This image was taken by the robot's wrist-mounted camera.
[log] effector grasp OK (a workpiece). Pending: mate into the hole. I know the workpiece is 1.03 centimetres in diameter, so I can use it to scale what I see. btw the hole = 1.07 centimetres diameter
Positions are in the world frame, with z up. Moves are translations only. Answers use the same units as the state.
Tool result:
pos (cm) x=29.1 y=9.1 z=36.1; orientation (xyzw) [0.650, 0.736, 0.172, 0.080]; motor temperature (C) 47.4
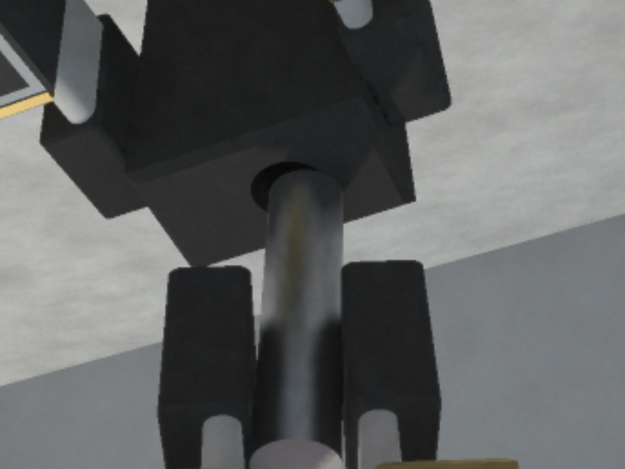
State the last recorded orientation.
[0.650, 0.736, 0.172, 0.080]
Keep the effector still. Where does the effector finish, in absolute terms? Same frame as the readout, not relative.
x=29.1 y=9.1 z=36.1
